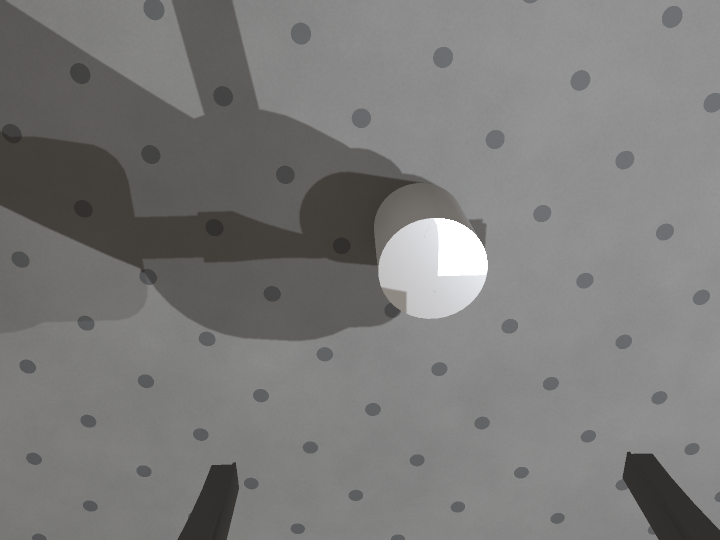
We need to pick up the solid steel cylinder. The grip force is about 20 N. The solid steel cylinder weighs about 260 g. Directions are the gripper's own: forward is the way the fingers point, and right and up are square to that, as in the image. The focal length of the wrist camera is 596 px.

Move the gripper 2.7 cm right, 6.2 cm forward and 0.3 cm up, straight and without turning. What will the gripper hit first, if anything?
Nothing

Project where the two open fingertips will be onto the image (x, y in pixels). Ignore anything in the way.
[362, 319] and [628, 311]
